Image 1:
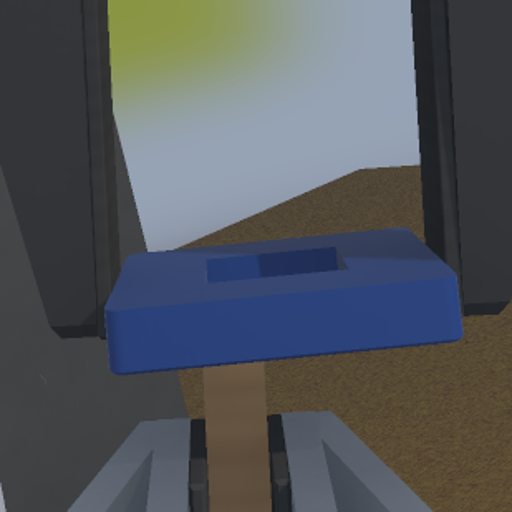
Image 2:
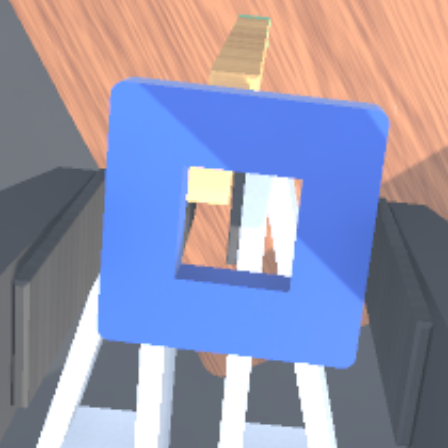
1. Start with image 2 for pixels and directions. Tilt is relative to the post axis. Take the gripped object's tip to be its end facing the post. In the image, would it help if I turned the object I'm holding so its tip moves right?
No

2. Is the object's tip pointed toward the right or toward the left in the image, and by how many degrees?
Toward the right, 3°

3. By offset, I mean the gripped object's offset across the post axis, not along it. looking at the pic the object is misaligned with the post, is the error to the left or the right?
to the right

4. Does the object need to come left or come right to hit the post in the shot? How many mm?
Left, 5.2 mm

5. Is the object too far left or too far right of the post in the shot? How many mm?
Right, 5.2 mm

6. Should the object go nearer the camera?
Yes

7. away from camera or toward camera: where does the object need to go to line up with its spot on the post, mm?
toward camera, 3.0 mm

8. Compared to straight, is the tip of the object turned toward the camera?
No

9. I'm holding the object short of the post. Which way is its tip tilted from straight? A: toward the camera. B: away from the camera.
B
